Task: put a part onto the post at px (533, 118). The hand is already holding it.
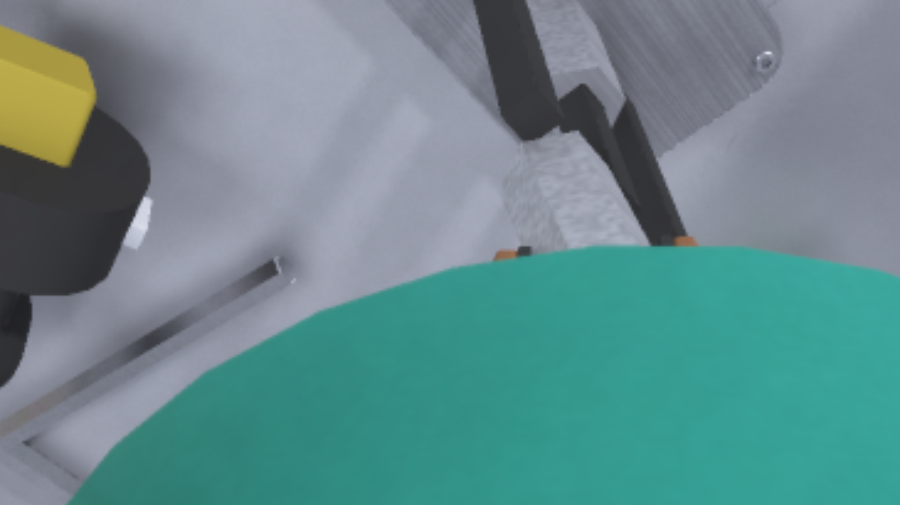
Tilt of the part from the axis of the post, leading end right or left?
left
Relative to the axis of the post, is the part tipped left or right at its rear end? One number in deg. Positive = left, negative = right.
-5
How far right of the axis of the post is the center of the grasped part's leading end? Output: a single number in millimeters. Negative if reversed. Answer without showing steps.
0
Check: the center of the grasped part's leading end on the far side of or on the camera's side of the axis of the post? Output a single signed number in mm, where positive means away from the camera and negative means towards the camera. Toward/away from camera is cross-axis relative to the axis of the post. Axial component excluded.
9
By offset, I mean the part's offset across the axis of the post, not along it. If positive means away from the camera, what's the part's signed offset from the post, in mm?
+9 mm
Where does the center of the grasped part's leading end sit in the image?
x=553, y=177
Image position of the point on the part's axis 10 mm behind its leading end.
x=572, y=218
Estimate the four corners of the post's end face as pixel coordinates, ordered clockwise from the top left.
x=500, y=116, x=538, y=88, x=565, y=120, x=528, y=147
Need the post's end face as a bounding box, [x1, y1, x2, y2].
[500, 88, 565, 147]
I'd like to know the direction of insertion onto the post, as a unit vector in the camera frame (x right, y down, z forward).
[-0.18, -0.66, 0.73]
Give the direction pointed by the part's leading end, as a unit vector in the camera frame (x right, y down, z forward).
[-0.28, -0.64, 0.72]
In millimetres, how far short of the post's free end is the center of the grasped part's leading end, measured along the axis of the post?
2 mm
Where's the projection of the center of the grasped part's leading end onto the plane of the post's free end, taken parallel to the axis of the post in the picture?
x=551, y=170
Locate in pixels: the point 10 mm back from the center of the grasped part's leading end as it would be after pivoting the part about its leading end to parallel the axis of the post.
x=565, y=219
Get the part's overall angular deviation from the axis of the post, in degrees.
6
